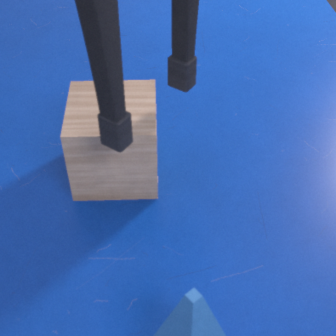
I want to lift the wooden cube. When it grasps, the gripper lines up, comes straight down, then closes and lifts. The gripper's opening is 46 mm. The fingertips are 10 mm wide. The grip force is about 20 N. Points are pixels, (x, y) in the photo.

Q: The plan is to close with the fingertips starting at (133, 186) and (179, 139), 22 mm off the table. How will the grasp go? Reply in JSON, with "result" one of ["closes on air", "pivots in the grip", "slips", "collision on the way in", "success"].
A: {"result": "slips"}
